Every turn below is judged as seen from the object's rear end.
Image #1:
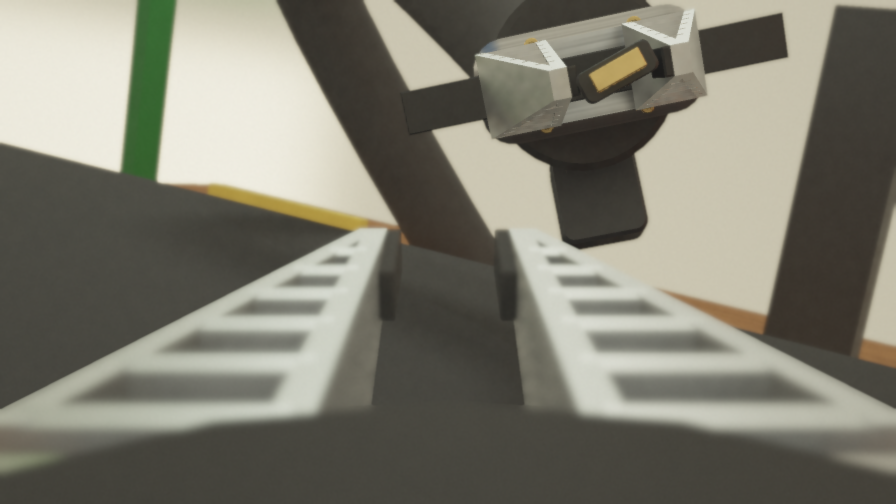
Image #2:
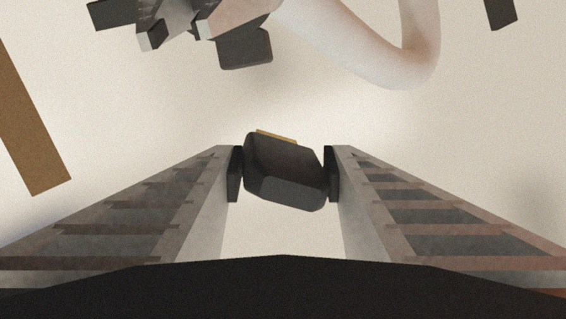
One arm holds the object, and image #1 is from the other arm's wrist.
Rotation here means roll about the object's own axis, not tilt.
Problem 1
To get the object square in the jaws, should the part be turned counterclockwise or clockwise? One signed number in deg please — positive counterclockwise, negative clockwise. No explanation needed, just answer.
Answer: 18

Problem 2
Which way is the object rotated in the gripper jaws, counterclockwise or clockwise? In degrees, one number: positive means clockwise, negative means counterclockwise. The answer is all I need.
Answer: 18
